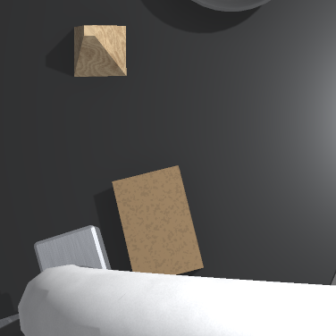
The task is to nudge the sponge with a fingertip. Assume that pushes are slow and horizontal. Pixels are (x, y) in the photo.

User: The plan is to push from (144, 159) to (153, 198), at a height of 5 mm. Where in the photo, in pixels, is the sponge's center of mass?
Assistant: (158, 225)

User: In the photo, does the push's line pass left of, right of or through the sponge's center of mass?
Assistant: Through it

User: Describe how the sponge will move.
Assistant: It slides along with almost no turn.
